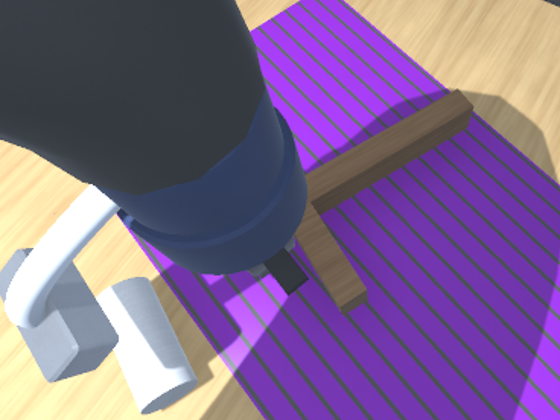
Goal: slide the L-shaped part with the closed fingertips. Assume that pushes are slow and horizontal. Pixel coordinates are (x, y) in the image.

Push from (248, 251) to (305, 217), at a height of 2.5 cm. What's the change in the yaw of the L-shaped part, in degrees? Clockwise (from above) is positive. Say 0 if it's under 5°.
0

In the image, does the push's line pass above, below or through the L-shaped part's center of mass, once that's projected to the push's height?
Through it

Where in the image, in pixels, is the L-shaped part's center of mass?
(362, 187)
